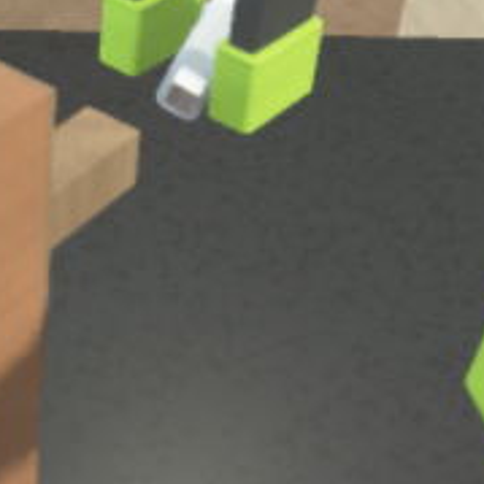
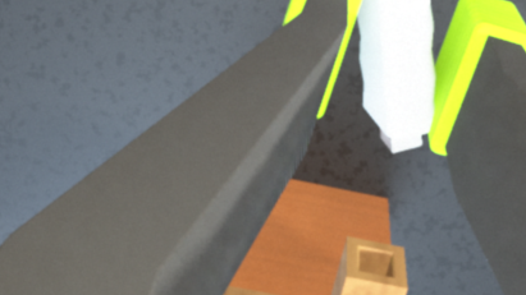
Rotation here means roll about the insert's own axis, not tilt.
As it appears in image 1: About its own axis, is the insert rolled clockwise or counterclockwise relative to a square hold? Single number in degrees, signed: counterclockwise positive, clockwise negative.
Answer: -20

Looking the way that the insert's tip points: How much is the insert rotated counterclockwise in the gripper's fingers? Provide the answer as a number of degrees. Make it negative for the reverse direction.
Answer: 20

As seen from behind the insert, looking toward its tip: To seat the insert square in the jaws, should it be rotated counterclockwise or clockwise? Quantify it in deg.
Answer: Clockwise, 20°

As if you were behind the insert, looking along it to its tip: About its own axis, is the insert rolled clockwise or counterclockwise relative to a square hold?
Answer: Counterclockwise
